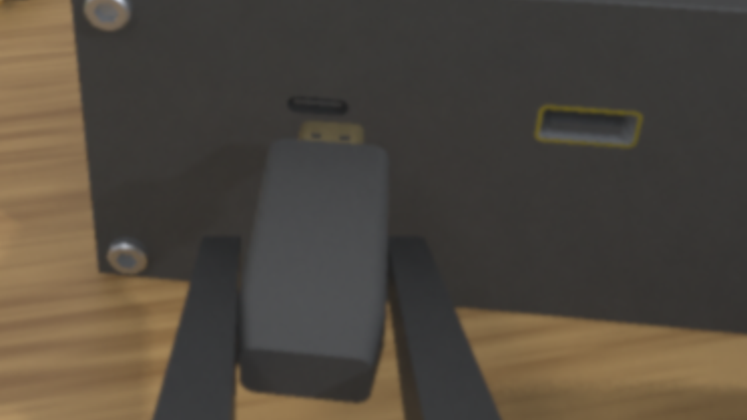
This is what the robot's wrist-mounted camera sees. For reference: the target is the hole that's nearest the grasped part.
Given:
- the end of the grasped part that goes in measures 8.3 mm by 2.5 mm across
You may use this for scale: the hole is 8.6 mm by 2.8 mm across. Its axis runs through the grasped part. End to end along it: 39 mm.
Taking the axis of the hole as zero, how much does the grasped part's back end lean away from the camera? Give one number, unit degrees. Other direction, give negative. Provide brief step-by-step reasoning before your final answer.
If it were straight, the grasped part would be seen about 38° from end-on
It's seen about 36° from end-on
Its back end leans 38 - 36 = 2° closer to the camera, so its tip points farther from the camera
Answer: -2
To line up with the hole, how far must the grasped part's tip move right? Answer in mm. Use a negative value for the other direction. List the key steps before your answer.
Tip at (332, 129), hole at (317, 106)
Gap along the axis ≈ 7.4 mm
Pushed straight in, it lands at (335, 96)
Its miss has a component of 16.3 px right
Scale that way ≈ 7.26 px/mm
Offset = 16.3 / 7.26 = 2.2 mm
Answer: -2.2
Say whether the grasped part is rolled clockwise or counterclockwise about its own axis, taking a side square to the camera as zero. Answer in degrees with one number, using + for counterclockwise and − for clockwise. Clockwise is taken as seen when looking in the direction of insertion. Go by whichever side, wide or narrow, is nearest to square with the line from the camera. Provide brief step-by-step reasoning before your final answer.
Across its tip, its midline runs from (300, 127) to (363, 131)
Square to the camera, that would run from (300, 125) to (363, 133)
So it's rolled about 4° counterclockwise
Answer: 4
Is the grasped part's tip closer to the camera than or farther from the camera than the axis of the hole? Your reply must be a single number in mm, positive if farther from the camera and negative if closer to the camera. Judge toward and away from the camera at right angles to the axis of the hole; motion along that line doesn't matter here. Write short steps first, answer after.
Tip at (332, 129), hole at (317, 106)
Gap along the axis ≈ 7.4 mm
Pushed straight in, it lands at (335, 96)
Its miss has a component of 11.9 px closer to the camera
Scale that way ≈ 5.9 px/mm
Offset = 11.9 / 5.9 = 2.0 mm
Answer: -2.0
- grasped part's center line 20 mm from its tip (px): (320, 235)
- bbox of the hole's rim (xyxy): [287, 96, 348, 115]
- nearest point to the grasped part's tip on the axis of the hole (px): (313, 139)
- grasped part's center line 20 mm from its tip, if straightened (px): (322, 240)
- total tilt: 2°
